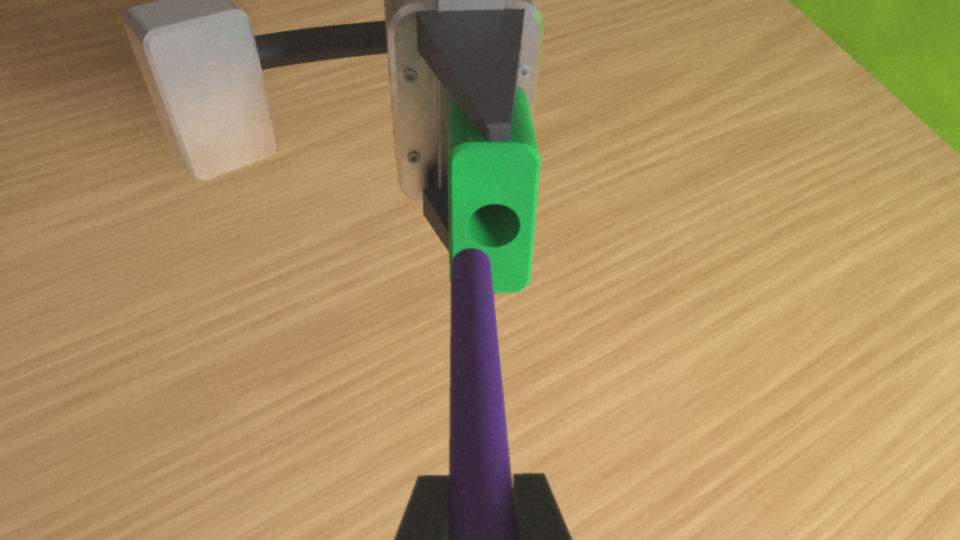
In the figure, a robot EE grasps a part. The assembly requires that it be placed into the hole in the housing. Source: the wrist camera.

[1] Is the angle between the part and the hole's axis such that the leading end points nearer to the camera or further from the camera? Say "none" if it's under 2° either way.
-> further

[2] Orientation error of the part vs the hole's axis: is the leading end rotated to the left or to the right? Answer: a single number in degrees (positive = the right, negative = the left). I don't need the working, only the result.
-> -1

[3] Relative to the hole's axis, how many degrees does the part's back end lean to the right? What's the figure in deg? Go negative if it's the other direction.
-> +1

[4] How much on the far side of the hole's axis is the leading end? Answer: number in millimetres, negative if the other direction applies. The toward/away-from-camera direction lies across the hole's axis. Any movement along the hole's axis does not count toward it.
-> +0.1

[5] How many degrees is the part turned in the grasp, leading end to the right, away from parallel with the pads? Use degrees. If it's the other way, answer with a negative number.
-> -1

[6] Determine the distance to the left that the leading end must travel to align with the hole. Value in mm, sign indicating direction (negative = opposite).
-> -7.1

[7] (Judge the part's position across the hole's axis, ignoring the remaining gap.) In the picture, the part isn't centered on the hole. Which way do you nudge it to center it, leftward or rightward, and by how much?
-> Rightward, 7.1 mm

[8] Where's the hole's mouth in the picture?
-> [494, 226]

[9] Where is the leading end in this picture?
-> [470, 265]

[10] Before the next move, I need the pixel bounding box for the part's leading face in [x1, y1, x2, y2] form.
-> [451, 248, 490, 282]

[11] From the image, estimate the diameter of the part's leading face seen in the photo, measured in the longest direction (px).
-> 40

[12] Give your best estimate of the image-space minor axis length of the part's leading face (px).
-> 34

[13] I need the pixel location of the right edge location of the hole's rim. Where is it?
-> [520, 224]

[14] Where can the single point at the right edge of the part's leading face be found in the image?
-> [490, 264]

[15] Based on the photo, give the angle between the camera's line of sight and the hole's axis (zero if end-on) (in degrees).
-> 34

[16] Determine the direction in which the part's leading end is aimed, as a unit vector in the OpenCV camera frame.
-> [-0.03, -0.51, 0.86]

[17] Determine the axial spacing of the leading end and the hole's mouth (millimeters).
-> 18.4

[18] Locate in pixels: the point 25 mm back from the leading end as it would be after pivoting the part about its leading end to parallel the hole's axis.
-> [472, 328]
